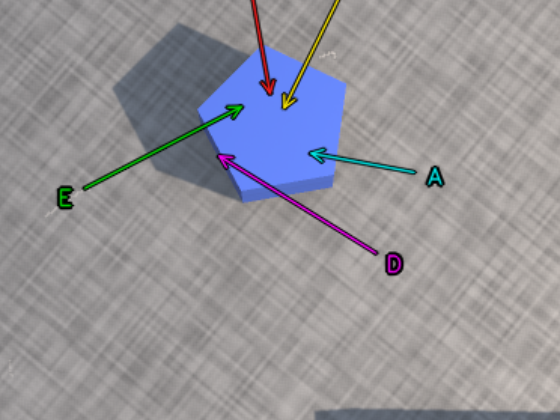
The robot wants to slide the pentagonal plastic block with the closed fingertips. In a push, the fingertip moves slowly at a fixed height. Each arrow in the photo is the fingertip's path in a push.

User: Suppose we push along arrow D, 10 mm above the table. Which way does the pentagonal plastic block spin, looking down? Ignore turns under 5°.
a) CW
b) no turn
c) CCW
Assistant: a
